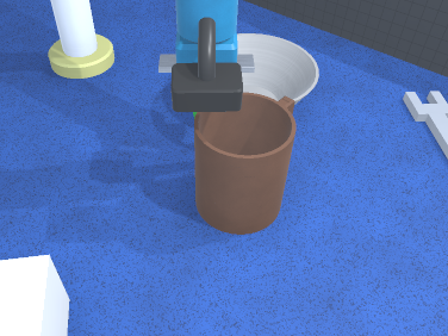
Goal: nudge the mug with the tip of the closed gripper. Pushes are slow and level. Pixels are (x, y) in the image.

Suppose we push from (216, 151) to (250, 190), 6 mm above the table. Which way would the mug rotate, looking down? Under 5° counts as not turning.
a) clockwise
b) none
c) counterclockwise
a
